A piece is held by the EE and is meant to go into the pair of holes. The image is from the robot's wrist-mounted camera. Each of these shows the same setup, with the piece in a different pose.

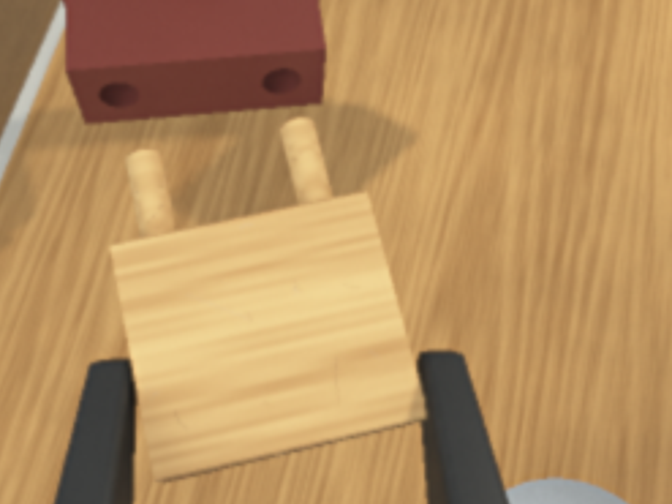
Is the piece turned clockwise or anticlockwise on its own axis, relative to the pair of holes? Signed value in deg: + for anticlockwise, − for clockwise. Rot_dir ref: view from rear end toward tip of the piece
0
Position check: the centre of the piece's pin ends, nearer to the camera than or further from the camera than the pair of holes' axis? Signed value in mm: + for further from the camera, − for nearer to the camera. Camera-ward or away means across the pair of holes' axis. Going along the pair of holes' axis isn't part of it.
7.2
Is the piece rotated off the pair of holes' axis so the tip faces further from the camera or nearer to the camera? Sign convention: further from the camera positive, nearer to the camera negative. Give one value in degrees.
-10
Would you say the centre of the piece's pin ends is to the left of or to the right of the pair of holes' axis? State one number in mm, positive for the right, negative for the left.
2.3
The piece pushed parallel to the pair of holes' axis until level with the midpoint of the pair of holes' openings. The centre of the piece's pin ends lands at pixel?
[217, 114]
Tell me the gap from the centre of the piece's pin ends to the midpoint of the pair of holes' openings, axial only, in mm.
4.7 mm

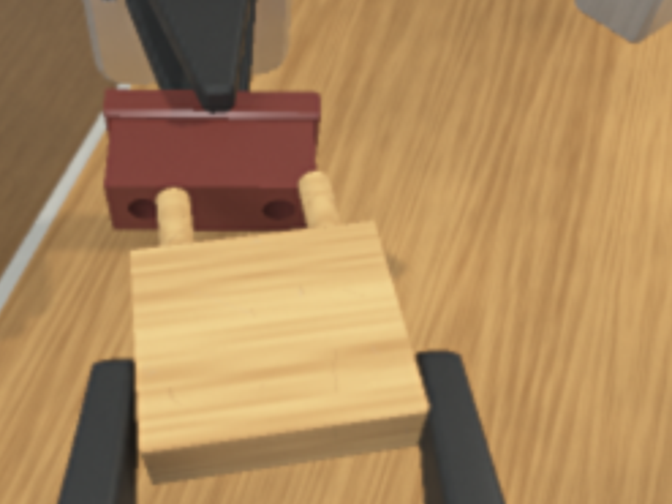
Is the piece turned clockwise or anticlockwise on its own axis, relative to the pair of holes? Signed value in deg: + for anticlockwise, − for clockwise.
3
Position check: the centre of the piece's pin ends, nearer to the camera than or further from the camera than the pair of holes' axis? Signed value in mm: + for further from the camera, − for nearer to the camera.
-8.9
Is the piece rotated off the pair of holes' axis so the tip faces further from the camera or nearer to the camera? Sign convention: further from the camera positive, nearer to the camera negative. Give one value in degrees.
5
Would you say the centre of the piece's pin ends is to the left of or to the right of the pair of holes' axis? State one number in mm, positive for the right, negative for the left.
5.7
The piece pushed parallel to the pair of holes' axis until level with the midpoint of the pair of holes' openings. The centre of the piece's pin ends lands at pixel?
[243, 180]
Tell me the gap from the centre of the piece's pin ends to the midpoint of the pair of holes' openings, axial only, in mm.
2.0 mm

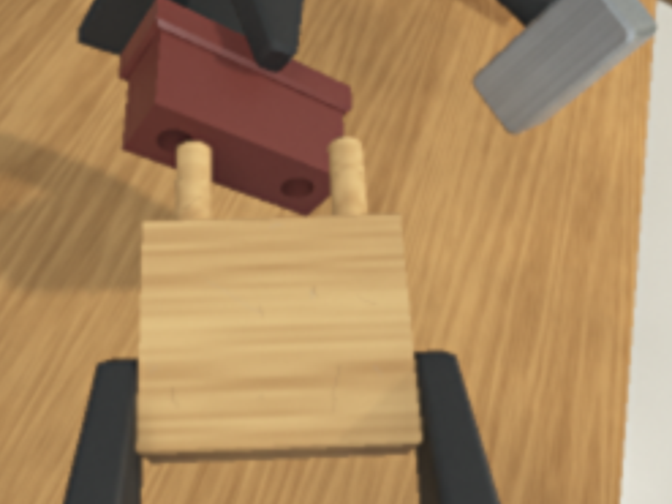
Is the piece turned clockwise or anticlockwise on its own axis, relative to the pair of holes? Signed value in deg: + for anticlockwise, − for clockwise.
33
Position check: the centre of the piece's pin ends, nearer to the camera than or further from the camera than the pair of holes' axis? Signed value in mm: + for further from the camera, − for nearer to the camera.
-9.0
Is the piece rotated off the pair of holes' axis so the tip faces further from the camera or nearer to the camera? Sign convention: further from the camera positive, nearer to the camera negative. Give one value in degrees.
-11
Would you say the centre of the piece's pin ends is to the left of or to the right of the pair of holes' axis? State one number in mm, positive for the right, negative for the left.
5.4
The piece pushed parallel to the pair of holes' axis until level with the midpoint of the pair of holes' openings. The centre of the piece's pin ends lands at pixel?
[269, 132]
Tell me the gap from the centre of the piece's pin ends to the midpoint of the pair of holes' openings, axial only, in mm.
3.0 mm

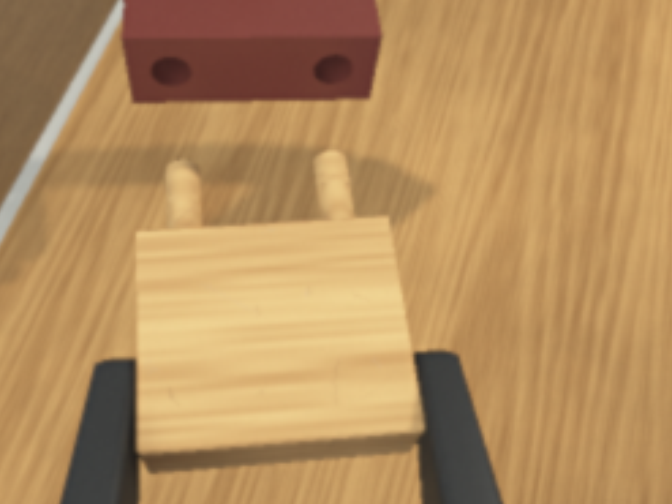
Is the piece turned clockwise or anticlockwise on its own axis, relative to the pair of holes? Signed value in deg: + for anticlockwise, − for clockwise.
1
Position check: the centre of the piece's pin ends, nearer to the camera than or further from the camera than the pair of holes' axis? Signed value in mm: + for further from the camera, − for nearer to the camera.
17.5
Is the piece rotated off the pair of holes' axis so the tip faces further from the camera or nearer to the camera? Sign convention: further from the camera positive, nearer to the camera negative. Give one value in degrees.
-3
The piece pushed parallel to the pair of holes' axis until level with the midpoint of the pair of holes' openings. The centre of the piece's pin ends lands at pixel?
[255, 144]
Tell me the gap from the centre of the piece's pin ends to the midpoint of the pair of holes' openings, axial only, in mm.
4.2 mm
